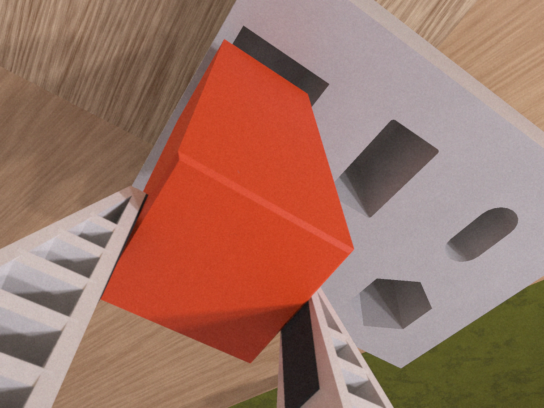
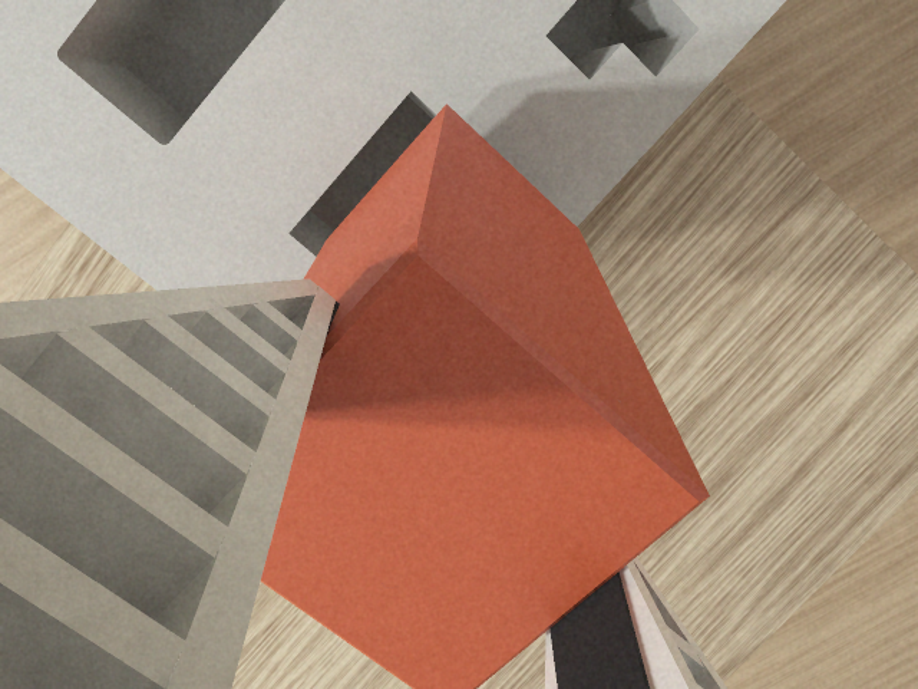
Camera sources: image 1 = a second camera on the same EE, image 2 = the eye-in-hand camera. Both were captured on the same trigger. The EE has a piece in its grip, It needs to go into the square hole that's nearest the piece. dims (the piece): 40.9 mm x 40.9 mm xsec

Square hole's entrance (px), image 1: x=260, y=96
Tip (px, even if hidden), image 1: x=241, y=107
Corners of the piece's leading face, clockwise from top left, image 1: x=225, y=41, x=304, y=94, x=255, y=163, x=180, y=120
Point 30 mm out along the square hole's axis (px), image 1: x=253, y=127
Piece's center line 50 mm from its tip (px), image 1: x=235, y=153
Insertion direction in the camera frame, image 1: [0.06, -0.60, 0.80]
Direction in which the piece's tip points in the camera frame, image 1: [-0.02, -0.50, 0.87]
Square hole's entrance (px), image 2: x=419, y=225
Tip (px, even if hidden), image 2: x=452, y=233
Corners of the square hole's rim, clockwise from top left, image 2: x=411, y=90, x=546, y=218, x=426, y=349, x=288, y=233
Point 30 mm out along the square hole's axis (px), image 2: x=425, y=246
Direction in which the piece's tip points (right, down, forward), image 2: [0.01, -0.38, 0.93]
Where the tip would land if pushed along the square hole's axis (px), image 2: x=449, y=226
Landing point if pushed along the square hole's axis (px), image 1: x=244, y=97
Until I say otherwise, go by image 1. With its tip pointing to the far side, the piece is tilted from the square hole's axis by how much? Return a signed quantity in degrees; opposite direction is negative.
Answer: 7.9
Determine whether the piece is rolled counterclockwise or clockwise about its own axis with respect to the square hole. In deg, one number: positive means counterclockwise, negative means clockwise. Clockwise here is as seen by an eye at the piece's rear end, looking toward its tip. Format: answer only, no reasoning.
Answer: 0.0
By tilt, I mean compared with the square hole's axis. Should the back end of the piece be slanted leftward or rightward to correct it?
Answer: It should be slanted leftward.
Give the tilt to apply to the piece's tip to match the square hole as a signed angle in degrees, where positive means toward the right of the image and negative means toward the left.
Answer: +2.7°
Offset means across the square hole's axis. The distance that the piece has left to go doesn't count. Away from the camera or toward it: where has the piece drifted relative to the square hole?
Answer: Away from it
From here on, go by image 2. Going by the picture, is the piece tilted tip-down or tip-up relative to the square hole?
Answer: tip-up
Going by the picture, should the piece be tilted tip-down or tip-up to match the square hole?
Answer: tip-down
